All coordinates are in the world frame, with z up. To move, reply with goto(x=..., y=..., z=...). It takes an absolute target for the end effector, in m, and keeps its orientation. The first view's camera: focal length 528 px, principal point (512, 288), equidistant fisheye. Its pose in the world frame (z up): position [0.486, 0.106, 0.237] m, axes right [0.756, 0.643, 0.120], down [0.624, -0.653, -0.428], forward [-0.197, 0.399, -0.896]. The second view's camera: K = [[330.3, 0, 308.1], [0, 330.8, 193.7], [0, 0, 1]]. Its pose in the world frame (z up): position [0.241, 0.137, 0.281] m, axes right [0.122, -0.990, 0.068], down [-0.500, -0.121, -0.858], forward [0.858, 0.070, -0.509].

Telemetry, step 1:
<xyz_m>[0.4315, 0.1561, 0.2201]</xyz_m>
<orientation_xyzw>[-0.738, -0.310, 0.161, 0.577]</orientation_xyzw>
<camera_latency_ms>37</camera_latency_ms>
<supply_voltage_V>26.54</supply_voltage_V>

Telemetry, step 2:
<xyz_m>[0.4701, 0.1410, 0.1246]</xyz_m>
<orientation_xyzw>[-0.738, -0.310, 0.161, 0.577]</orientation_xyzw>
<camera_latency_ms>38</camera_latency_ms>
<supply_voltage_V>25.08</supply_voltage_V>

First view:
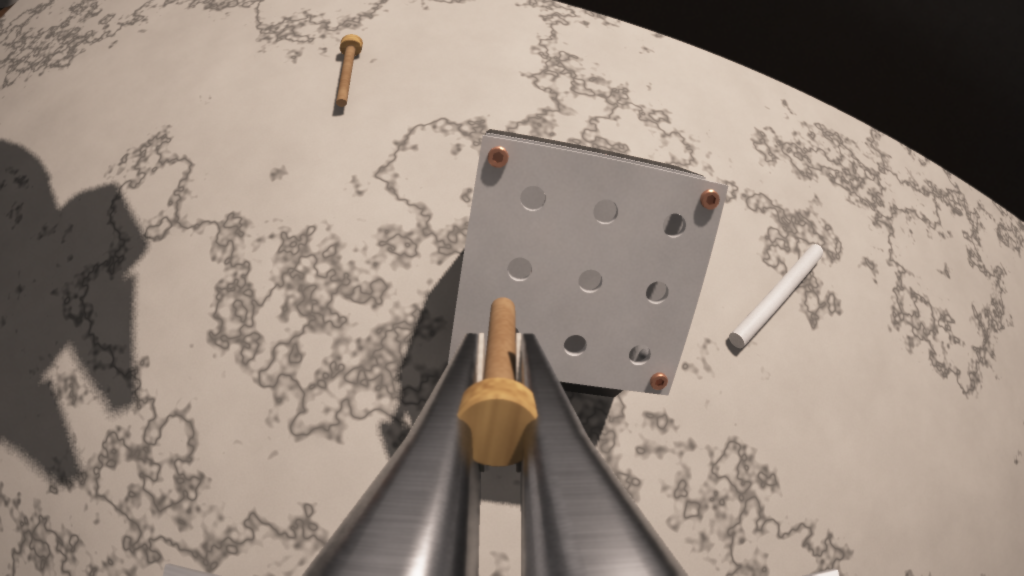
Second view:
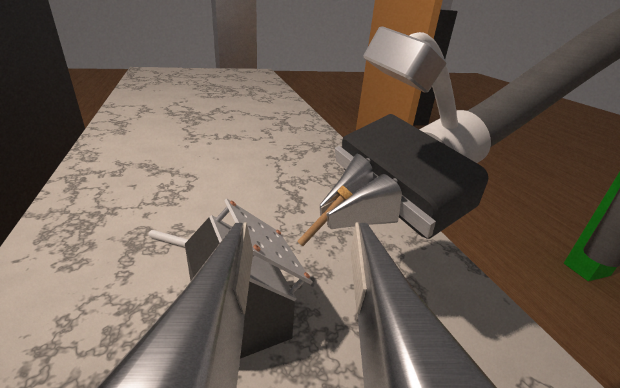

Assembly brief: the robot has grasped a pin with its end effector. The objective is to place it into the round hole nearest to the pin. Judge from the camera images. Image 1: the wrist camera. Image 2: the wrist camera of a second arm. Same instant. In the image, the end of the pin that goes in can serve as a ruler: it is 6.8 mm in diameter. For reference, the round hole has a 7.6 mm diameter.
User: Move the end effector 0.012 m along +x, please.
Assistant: goto(x=0.4821, y=0.1410, z=0.1246)
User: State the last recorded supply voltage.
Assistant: 25.08 V
